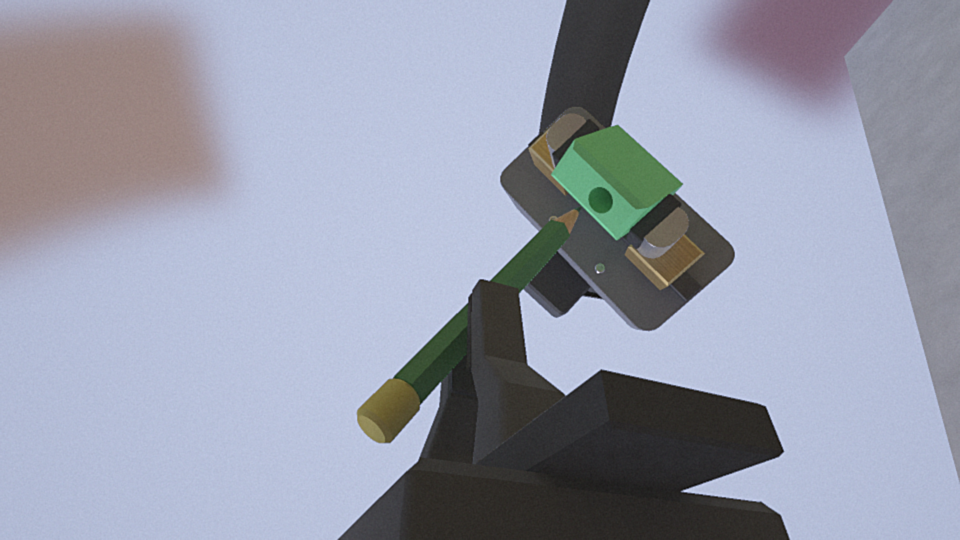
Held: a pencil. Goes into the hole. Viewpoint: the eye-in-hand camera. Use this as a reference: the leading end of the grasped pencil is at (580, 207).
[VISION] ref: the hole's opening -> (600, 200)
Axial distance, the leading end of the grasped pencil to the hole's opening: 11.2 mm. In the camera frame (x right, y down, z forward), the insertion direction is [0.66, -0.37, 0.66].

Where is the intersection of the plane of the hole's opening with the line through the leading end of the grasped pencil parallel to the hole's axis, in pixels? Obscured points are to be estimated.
(596, 199)
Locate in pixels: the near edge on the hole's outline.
(611, 194)
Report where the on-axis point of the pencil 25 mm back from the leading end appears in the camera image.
(549, 240)
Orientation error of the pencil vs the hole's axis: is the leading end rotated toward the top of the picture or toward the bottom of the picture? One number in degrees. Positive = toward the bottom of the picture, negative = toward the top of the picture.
-10
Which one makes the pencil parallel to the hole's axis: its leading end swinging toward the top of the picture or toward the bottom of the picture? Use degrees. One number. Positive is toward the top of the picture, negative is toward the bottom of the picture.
-10
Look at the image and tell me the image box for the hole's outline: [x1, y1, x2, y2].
[588, 187, 613, 213]
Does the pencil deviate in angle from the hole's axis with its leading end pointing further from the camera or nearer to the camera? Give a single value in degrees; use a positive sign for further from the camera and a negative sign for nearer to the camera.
+3
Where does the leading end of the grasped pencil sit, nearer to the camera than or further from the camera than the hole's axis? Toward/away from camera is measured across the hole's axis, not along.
further
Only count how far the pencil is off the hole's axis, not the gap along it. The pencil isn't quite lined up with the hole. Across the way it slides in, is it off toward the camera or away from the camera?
away
